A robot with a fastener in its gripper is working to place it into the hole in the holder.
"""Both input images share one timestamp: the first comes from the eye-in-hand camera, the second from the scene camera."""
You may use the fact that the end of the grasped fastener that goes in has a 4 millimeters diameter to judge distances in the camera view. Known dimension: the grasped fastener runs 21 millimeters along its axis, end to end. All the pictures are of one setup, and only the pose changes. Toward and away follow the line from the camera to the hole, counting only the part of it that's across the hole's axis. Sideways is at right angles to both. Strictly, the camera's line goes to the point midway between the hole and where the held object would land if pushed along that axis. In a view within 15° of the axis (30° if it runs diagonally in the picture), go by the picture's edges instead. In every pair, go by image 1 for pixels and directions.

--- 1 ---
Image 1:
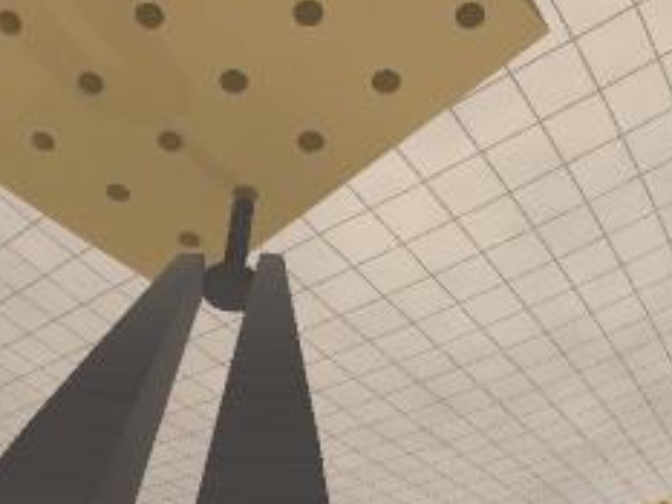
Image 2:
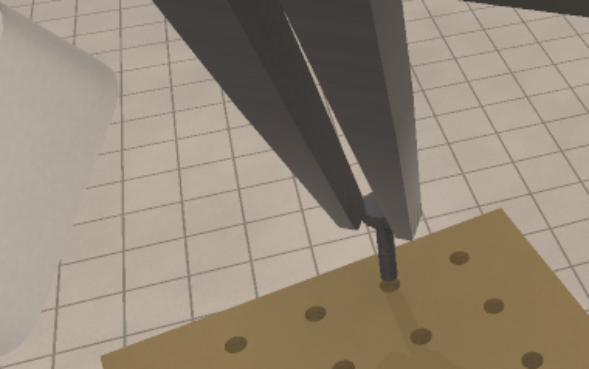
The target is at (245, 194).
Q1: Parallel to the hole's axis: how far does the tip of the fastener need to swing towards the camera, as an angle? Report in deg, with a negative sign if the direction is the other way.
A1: 0
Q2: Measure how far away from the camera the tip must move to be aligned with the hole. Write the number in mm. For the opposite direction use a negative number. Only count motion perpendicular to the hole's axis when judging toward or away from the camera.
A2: 0.0
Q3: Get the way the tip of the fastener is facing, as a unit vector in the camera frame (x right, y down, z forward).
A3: [0.00, -0.63, 0.78]
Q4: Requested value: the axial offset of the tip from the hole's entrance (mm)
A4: 2.8 mm

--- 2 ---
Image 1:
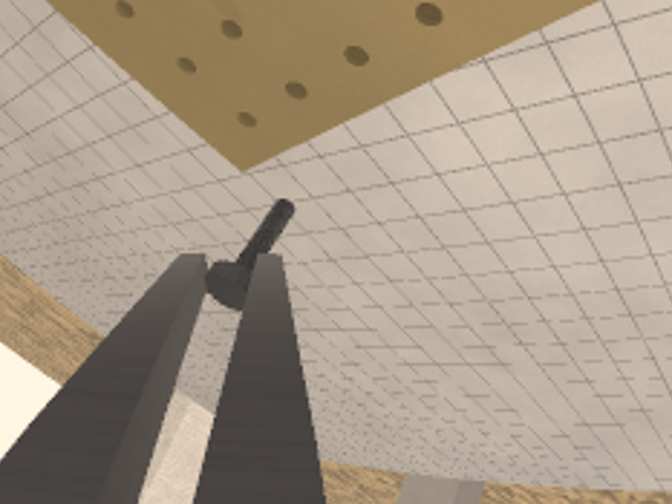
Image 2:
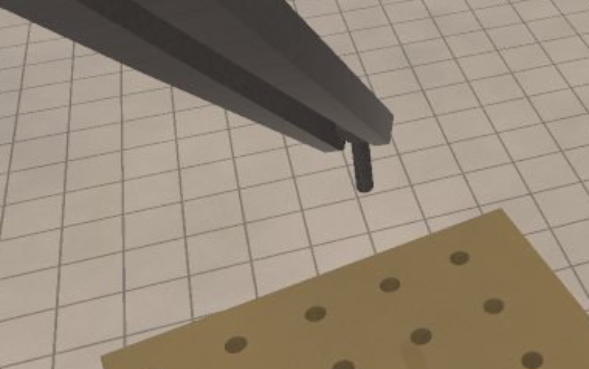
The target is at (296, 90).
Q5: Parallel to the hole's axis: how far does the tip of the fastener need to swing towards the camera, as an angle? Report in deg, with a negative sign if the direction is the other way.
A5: 5
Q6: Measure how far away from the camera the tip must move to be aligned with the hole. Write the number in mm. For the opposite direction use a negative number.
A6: -3.0
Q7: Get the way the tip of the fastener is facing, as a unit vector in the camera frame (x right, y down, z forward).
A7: [0.40, -0.63, 0.67]
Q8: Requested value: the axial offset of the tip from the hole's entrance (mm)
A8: 22.6 mm

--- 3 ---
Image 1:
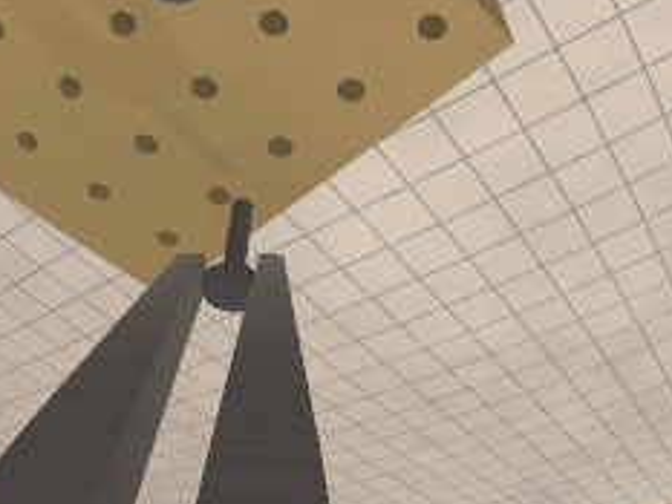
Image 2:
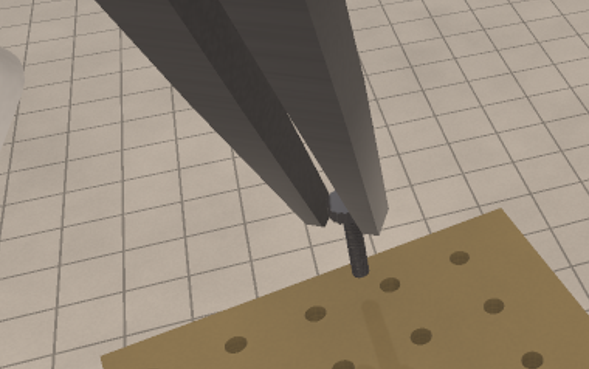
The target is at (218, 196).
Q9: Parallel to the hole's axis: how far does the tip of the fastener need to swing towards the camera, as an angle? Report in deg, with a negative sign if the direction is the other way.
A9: 1
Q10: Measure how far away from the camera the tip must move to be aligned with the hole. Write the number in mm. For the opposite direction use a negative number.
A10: 3.9
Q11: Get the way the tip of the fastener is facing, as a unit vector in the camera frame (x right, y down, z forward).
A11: [-0.01, -0.62, 0.78]
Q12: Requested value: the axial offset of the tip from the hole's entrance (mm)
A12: 4.9 mm

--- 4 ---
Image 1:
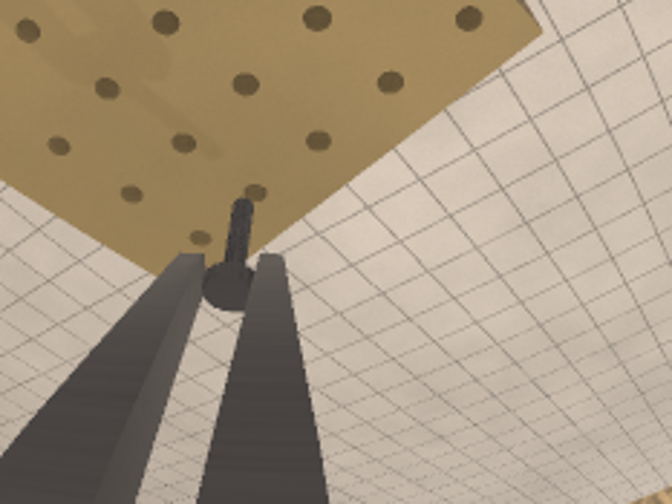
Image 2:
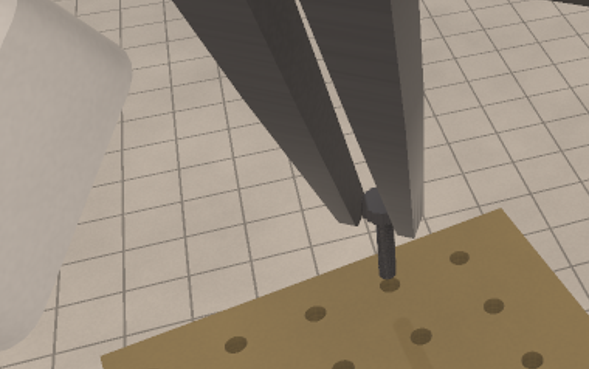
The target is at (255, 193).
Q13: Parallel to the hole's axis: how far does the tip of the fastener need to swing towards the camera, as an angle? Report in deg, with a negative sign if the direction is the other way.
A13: -1
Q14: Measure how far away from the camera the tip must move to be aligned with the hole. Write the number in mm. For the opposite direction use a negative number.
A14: 3.3
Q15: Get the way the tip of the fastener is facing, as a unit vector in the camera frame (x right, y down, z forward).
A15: [0.00, -0.63, 0.78]
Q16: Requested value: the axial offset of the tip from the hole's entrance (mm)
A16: 7.2 mm

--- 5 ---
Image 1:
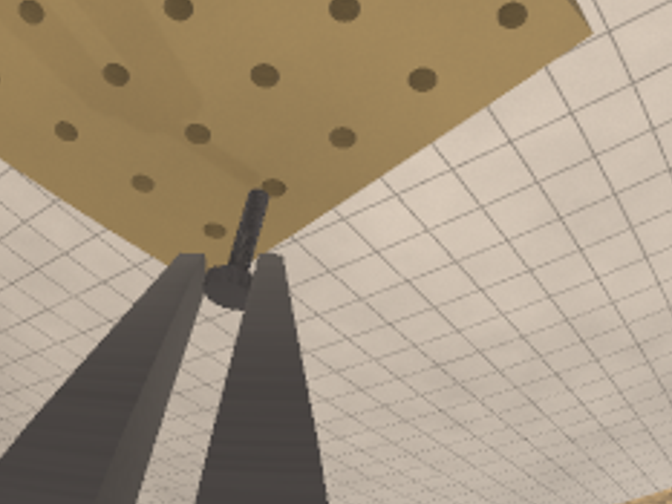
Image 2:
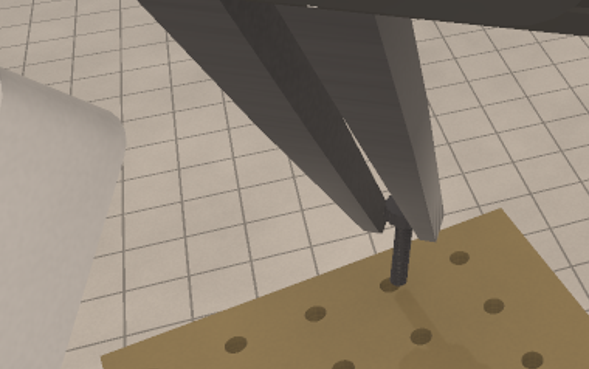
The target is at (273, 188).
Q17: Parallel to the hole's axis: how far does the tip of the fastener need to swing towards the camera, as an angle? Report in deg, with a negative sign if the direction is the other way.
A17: -8
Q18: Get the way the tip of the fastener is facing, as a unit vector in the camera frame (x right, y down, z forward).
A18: [0.16, -0.74, 0.65]
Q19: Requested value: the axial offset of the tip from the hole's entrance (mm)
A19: 2.2 mm

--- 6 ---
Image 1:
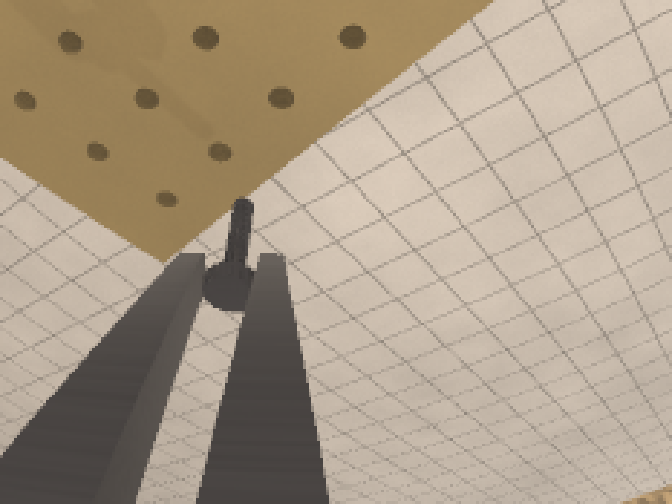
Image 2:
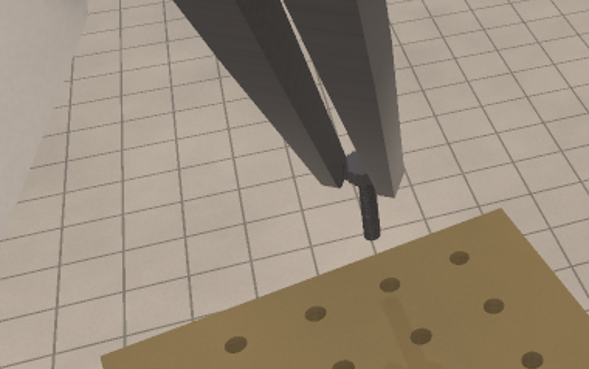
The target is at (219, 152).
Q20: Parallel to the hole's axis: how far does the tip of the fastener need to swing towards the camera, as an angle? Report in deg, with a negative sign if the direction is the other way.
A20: 0
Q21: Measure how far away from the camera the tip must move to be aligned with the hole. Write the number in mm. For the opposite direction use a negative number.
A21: -3.0
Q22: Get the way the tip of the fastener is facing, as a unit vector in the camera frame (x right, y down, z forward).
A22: [0.00, -0.63, 0.78]
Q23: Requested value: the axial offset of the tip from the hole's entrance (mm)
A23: 10.0 mm
